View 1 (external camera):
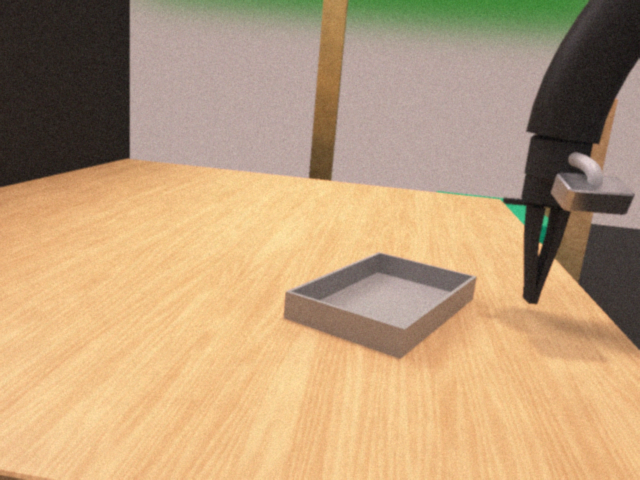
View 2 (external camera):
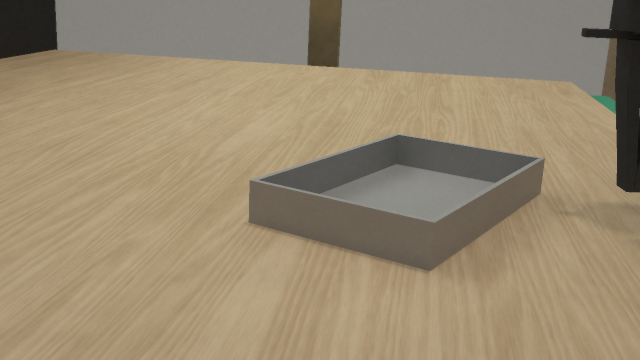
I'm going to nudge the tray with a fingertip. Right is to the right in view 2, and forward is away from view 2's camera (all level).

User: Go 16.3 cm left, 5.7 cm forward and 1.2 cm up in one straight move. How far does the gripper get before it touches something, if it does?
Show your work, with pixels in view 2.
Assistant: Path of the gripper's tip: (628, 188) to (407, 147)
Height above the table: 1.9 cm to 3.1 cm
After 6.0 cm, a finger hits the tray at (538, 161).
Answer: About 6.0 cm
